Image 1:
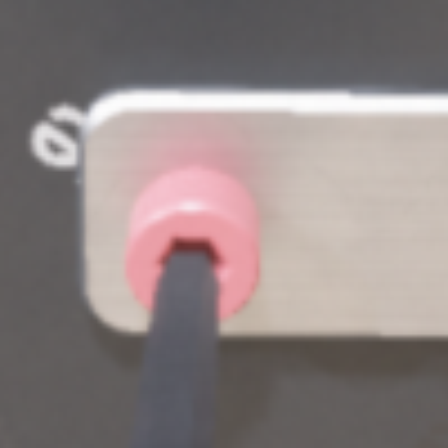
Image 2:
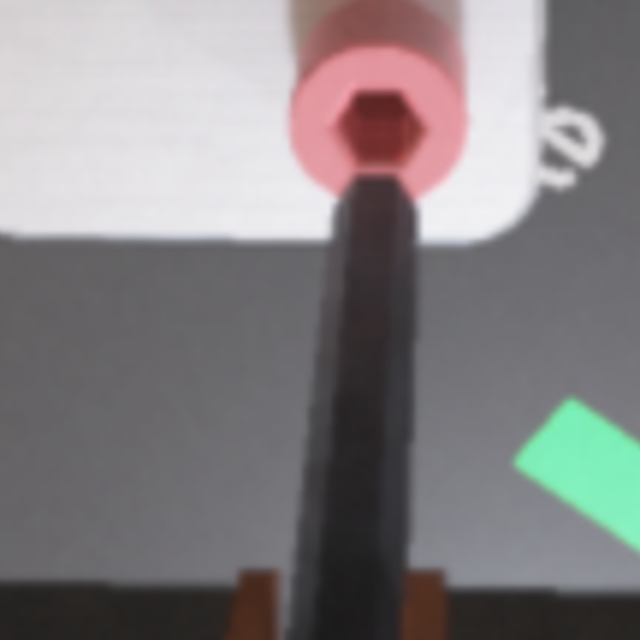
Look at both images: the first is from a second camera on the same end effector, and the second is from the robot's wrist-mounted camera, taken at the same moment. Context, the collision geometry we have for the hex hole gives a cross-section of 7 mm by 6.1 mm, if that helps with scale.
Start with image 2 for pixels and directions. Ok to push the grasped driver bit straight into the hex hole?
Not yet. Swing the grasped driver bit's back end 4 deg towards the camera, pivoting on its tip. Move the grasped driver bit 3 mm towards the camera. Then guide it straight in.
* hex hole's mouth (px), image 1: (192, 267)
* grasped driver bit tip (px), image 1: (188, 278)
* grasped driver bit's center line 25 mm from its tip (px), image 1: (174, 416)
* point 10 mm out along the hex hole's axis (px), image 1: (188, 319)
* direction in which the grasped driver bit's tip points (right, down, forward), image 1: [0.01, -0.18, 0.98]
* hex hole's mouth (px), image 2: (377, 127)
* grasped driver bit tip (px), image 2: (375, 204)
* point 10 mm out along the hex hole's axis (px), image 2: (372, 192)
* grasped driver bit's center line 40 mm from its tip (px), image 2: (347, 617)
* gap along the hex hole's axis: 7 mm
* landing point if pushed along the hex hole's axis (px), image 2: (379, 159)
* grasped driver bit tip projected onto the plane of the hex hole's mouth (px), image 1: (191, 244)
